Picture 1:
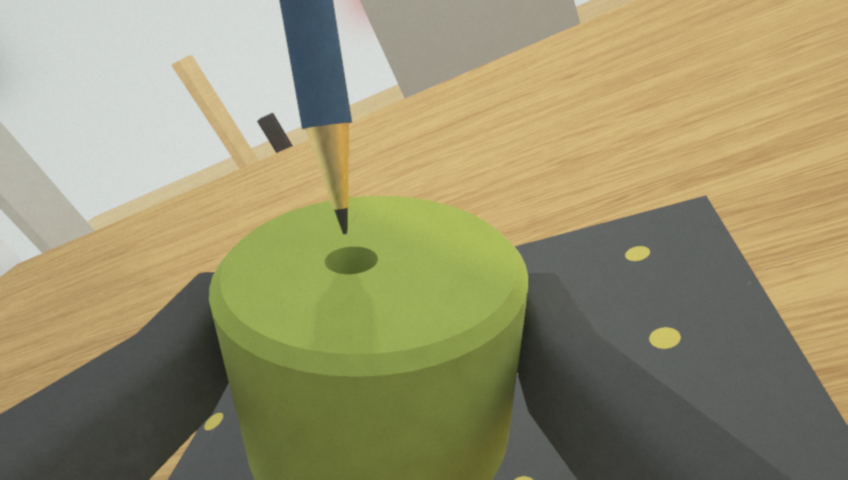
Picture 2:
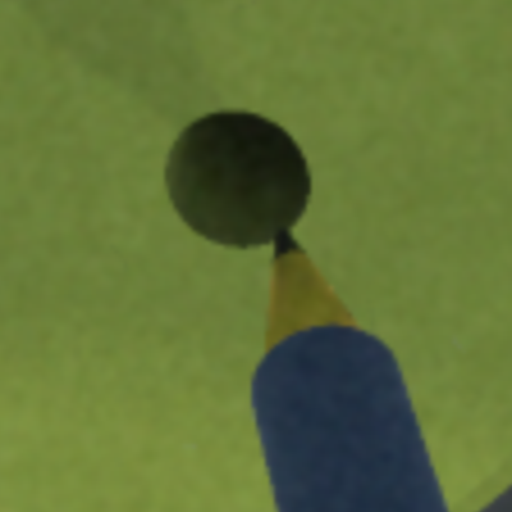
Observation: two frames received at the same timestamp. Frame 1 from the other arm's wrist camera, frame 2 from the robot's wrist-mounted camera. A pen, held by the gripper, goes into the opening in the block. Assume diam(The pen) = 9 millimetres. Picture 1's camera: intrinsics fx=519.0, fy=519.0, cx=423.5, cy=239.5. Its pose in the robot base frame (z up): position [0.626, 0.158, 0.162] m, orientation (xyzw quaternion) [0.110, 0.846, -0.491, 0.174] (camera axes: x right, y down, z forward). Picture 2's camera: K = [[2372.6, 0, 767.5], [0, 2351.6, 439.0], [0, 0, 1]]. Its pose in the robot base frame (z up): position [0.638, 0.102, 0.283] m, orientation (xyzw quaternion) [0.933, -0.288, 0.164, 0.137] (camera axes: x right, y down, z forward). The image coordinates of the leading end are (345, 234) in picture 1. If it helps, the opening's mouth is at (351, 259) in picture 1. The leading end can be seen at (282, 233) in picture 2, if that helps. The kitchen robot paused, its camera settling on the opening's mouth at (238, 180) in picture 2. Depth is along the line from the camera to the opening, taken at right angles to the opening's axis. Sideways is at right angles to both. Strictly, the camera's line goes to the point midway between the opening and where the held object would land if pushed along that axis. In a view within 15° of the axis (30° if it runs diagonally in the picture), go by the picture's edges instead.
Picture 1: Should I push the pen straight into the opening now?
No. Tilt the pen's tail end 4.9° right and 18.7° to the near side, pivoting on its leading end. Move the pen 0.8 mm right and 4.2 mm to the near side. Then push it straight in.
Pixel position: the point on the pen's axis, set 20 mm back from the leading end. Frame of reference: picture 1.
(327, 124)
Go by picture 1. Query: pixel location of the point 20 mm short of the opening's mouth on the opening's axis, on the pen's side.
(343, 154)
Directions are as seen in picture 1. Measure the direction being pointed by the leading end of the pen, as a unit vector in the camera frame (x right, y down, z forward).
[0.13, 0.97, 0.20]
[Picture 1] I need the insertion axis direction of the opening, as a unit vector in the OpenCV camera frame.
[-0.01, 0.87, 0.49]
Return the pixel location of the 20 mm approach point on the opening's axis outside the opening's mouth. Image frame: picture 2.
(179, 275)
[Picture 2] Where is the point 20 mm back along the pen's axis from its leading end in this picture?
(327, 391)
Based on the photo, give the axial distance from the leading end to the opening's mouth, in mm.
3.1
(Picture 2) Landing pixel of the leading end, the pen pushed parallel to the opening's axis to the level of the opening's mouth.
(289, 220)
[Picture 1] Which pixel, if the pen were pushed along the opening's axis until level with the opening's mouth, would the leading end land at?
(346, 248)
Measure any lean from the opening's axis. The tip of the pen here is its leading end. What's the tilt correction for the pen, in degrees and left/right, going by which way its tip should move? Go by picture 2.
19.3° right
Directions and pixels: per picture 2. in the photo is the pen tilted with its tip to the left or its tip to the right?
left
